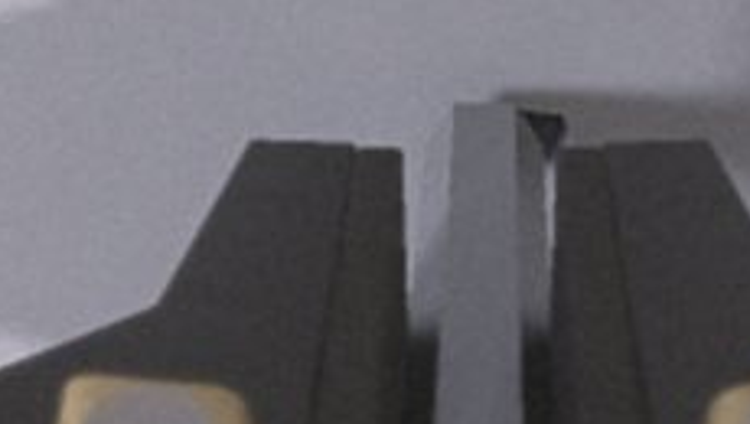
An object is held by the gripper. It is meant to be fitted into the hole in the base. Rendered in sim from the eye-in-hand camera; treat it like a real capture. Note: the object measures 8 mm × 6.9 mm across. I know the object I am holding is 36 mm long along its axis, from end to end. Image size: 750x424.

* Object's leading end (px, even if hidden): (484, 142)
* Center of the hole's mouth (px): (521, 155)
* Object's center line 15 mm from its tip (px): (481, 279)
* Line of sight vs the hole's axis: 34 degrees
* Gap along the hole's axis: 1.7 mm
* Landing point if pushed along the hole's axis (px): (484, 129)
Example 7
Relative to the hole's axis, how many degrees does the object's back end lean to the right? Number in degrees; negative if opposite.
-1
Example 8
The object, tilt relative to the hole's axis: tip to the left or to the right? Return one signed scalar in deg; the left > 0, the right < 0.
-1
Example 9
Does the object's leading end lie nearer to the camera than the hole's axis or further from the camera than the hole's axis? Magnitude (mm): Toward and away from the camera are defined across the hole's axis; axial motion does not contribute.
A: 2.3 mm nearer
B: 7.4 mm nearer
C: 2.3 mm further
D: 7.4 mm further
A
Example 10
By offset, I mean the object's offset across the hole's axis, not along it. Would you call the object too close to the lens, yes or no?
Yes
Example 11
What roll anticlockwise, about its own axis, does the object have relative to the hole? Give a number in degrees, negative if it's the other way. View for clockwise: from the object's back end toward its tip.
9
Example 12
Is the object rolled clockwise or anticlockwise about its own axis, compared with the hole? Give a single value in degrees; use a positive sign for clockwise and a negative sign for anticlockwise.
-9
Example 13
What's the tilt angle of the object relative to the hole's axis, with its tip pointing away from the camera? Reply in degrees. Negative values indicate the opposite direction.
0
